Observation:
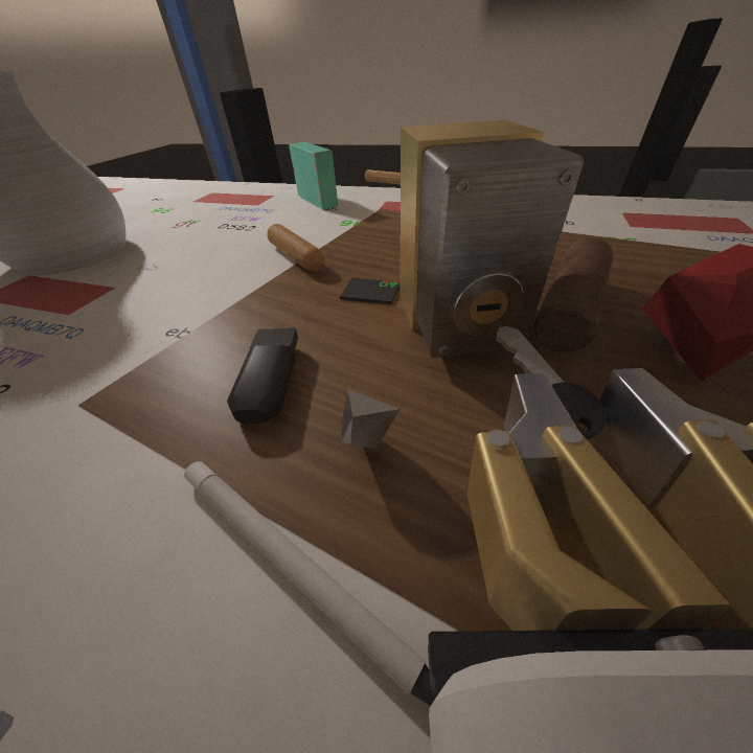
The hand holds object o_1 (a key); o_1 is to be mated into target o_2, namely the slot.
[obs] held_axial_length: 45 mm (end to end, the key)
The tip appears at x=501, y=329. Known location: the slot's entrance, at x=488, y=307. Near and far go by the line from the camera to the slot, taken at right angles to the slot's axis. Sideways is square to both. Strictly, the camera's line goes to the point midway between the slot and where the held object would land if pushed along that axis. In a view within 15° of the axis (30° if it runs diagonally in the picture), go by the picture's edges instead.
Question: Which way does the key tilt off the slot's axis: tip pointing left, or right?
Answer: left
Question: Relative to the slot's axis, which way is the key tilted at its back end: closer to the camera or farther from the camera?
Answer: farther
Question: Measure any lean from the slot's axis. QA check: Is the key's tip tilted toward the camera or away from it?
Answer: The tip is tilted 16° toward the camera.
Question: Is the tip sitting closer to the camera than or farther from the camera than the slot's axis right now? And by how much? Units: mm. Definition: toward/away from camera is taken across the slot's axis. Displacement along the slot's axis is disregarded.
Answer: 2 mm farther
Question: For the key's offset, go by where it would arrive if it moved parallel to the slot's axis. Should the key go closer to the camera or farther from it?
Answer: Closer
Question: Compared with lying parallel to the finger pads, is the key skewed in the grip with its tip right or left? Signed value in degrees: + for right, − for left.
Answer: -20
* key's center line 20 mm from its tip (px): x=536, y=370
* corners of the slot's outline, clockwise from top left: x=477, y=305, x=501, y=303, x=500, y=309, x=476, y=311
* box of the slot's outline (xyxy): [476, 303, 501, 311]
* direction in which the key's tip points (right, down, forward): [-0.35, -0.75, 0.56]
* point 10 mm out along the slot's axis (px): x=498, y=322
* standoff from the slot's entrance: 12 mm
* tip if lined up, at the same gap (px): x=501, y=325
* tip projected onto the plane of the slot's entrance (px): x=489, y=311
